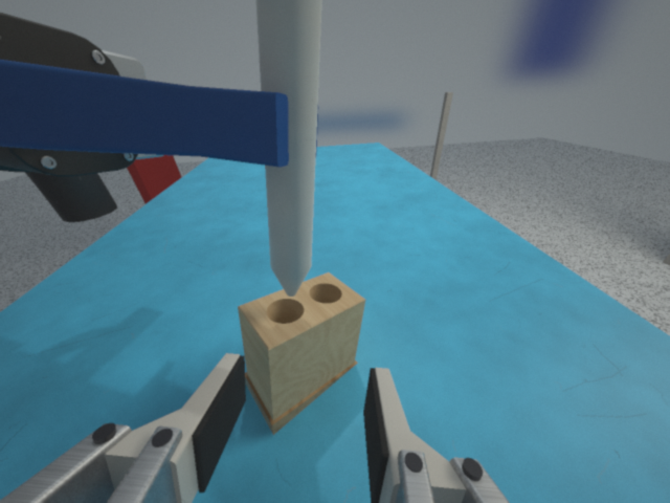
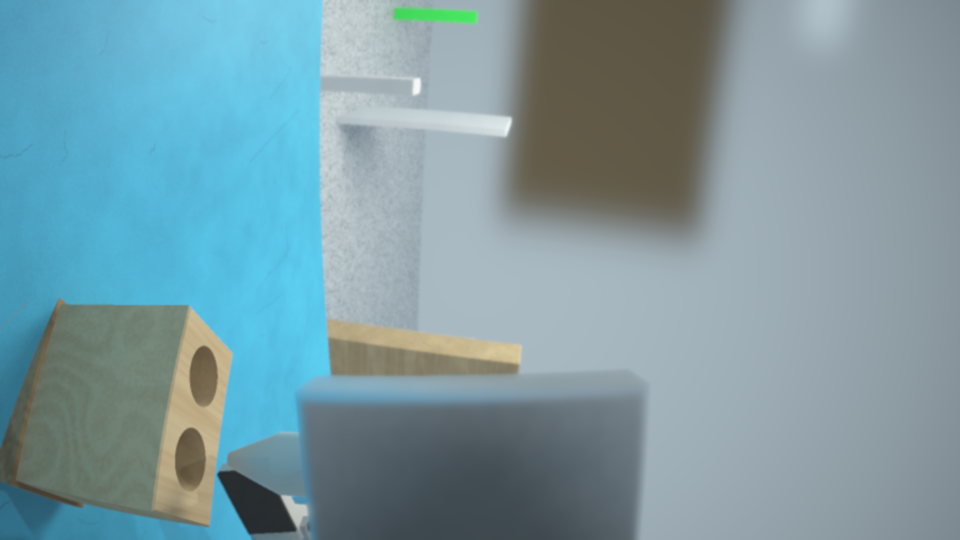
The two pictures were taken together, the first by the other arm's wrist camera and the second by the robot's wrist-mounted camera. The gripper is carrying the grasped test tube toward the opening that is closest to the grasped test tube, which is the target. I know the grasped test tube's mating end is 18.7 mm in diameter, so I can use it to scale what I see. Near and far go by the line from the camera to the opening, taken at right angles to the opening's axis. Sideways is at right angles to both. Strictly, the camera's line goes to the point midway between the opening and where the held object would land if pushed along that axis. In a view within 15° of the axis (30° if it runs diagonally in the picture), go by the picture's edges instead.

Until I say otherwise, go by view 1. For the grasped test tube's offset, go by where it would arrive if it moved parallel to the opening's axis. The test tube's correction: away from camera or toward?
Away from the camera.
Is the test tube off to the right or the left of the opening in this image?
The right
